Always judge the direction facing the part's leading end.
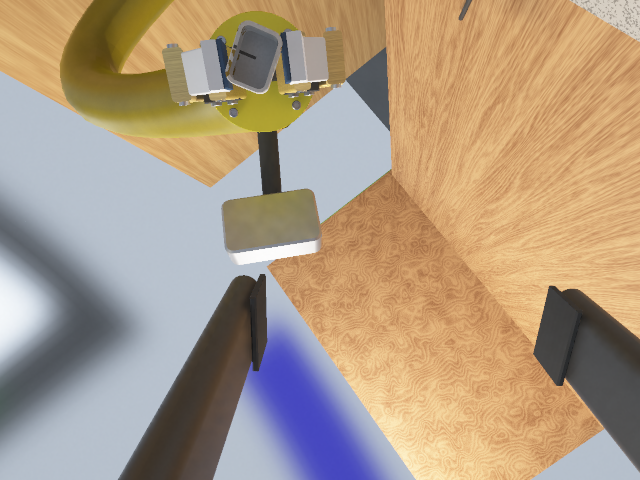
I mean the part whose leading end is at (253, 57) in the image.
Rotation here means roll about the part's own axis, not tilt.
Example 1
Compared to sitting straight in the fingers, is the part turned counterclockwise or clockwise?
Clockwise
